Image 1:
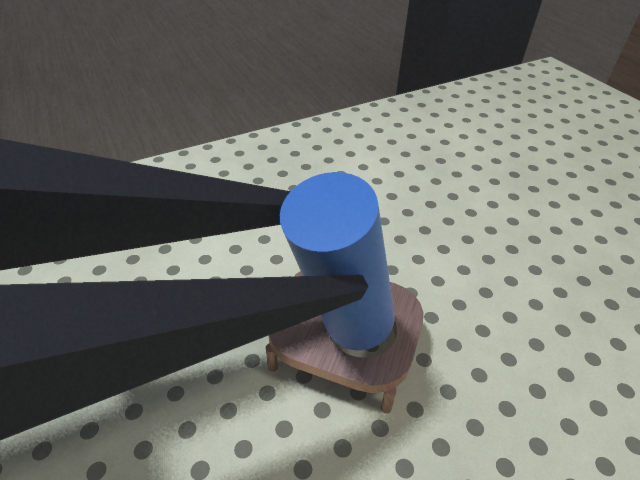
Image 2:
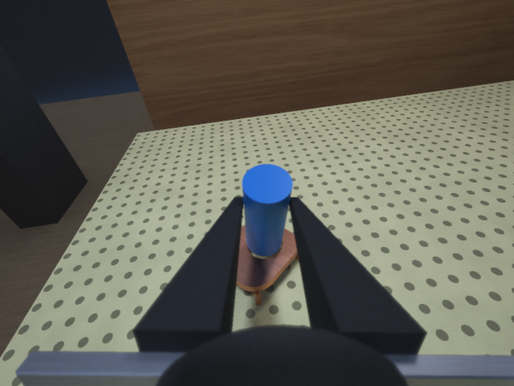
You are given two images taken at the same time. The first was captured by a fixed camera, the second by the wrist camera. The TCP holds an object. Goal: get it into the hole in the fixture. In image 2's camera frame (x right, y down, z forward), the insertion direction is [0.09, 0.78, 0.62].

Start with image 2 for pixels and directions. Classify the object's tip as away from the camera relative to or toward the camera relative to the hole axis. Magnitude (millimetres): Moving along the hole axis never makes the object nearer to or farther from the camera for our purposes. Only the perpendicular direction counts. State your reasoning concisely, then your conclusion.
Image 2: bottom at [264, 239], hole at [264, 243]
Image 1: bottom at [359, 317], hole at [362, 326]
Let g be the gap along the axis, d the offset away from image 2's camera, and s the offset to the right in image 2
s ≈ -0.2 mm
In image 2 it looks 4.0 mm out along the axis: 0.64 g + 0.77 d = 4.0
In image 1 it looks -1.8 mm across the axis (right is positive): 0.83 d + 0.56 s = -1.8
Solving: g = 8.7 mm, d = -2.0 mm
So: Toward, 2.0 mm

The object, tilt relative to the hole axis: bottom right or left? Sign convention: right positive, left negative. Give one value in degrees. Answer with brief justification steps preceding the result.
Bottom at [264, 239]
50 mm back along its center line: [265, 207]
If it were straight, that would be at [259, 194]
The difference has a component of 5.3 px right
At about 1.37 px/mm, that's 5.3 / 1.37 = 3.9 mm
Its top leans asin(3.9 / 50) = 4° that way, so its bottom points left
So: -4

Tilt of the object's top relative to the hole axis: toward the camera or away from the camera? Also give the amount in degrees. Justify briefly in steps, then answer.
Bottom at [264, 239]
50 mm back along its center line: [265, 207]
If it were straight, that would be at [259, 194]
The difference has a component of 11.6 px toward the camera
At about 0.89 px/mm, that's 11.6 / 0.89 = 13.0 mm
Its top leans asin(13.0 / 50) = 15° that way, so its bottom points away from the camera
So: Toward, 15°

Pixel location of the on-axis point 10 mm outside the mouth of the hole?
[263, 236]

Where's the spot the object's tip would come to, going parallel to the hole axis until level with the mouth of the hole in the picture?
[264, 245]

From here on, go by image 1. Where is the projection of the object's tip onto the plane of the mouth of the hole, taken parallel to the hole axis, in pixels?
[357, 328]
